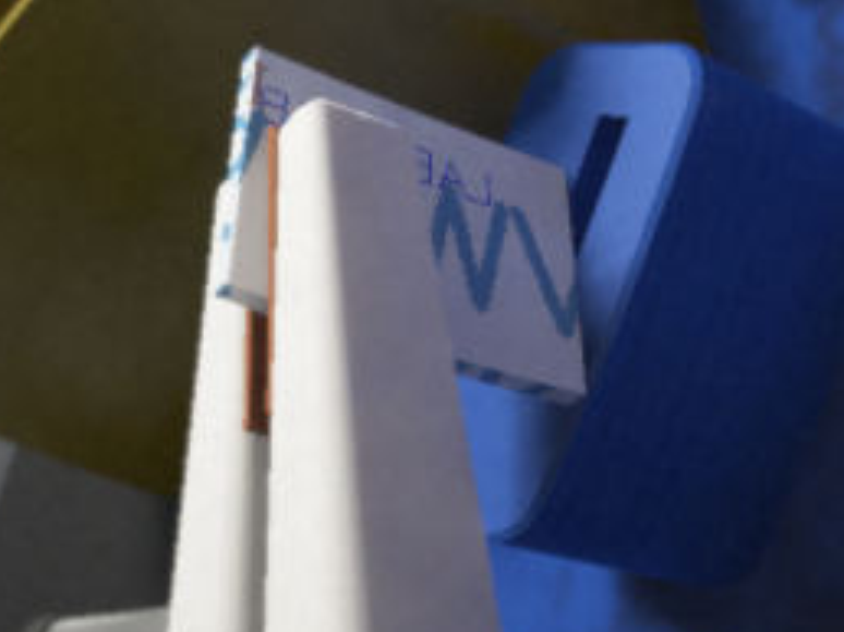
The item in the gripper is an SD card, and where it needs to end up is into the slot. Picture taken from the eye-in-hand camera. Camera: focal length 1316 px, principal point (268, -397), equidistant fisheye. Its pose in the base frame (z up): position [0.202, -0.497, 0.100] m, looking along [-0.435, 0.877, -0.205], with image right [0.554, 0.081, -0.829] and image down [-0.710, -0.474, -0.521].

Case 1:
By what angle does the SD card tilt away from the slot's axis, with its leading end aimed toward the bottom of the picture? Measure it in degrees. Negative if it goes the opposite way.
-3
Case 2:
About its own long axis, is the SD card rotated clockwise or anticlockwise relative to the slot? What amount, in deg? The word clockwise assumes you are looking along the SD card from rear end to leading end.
39 degrees anticlockwise
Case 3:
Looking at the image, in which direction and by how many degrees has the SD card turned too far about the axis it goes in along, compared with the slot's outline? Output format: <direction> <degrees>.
counterclockwise 39
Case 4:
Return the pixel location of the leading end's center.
(569, 281)
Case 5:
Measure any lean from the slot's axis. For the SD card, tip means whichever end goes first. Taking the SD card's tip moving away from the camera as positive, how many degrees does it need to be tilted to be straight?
4°
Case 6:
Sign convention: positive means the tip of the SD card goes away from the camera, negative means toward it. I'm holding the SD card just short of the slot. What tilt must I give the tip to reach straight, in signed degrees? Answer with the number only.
4
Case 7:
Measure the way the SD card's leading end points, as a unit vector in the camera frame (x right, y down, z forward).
[0.88, 0.46, 0.15]
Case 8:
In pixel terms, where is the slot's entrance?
(563, 251)
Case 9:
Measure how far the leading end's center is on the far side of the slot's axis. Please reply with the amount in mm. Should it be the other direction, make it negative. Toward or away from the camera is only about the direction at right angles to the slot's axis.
-3.1
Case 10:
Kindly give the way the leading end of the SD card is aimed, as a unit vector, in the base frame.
[0.09, -0.01, -1.00]
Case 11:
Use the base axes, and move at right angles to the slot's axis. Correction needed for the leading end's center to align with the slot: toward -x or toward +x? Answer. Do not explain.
-x
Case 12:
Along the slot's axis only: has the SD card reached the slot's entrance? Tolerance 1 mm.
yes
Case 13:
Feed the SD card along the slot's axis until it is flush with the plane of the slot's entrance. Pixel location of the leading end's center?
(572, 283)
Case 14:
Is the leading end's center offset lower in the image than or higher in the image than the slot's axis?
lower
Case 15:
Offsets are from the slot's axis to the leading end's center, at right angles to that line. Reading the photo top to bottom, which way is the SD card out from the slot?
Toward the bottom
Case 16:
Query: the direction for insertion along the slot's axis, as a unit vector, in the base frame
[0.00, 0.00, -1.00]
